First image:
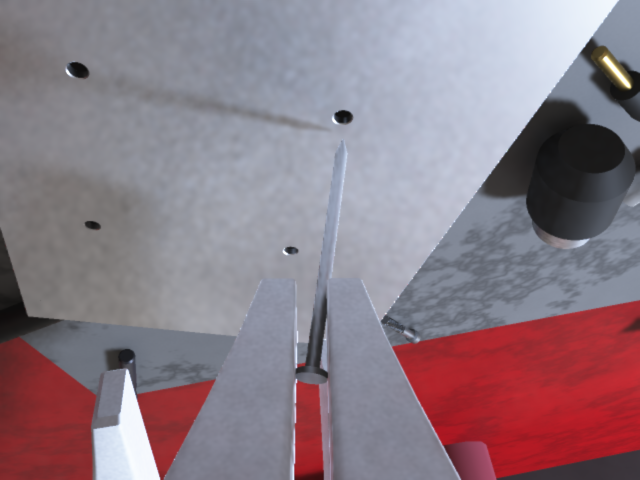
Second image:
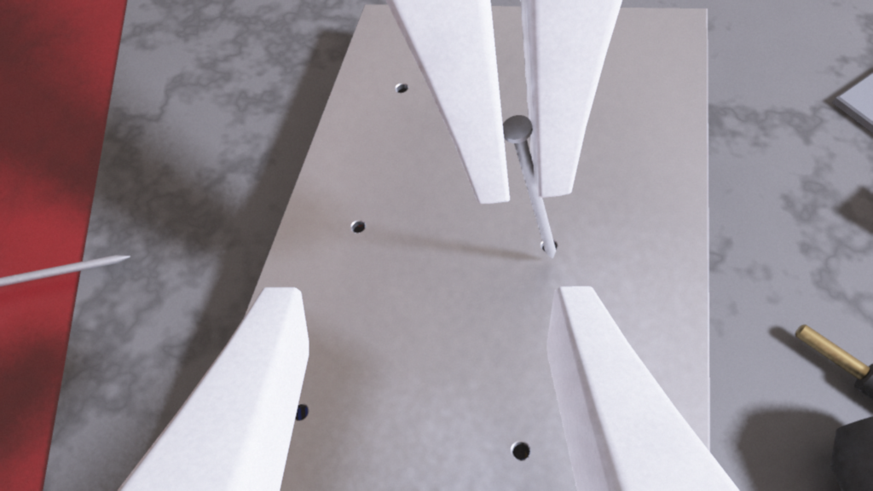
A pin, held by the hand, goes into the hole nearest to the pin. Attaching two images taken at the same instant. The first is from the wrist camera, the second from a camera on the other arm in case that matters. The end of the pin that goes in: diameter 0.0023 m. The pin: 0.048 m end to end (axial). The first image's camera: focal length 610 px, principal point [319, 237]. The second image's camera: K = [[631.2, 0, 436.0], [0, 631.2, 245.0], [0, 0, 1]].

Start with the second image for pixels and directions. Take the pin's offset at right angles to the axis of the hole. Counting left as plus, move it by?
0.7 mm
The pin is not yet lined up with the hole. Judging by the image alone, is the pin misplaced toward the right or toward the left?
Toward the right
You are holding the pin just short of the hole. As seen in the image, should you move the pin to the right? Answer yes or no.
No
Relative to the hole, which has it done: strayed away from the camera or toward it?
toward
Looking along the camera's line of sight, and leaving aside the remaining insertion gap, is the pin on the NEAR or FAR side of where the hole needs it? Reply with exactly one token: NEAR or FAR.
NEAR
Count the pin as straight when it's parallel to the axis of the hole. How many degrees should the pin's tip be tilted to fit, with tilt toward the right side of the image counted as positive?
-7°
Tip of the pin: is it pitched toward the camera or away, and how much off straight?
Away, 3°
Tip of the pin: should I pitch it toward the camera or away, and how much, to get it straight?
Toward, 3°
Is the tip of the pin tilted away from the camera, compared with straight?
Yes
